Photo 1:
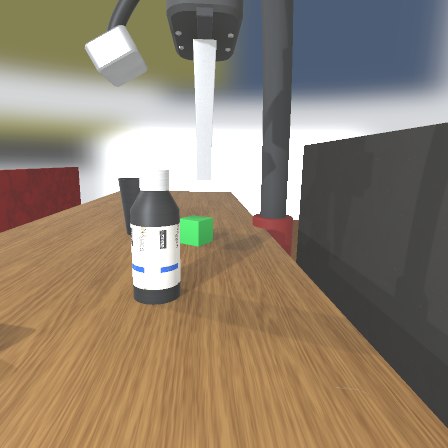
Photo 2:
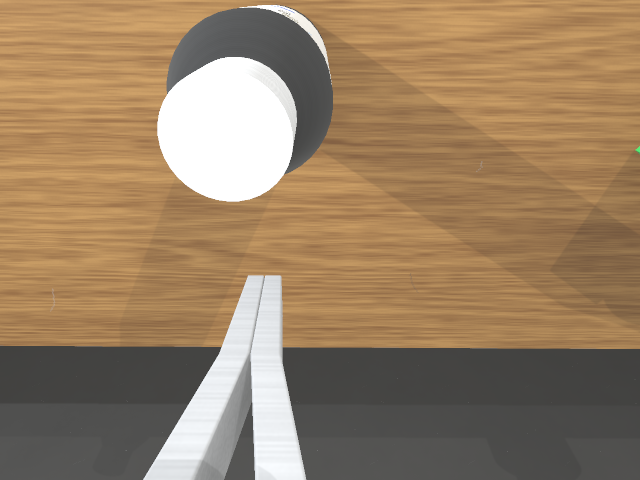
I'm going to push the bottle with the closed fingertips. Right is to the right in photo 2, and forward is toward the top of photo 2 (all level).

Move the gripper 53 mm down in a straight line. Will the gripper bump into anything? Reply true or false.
false
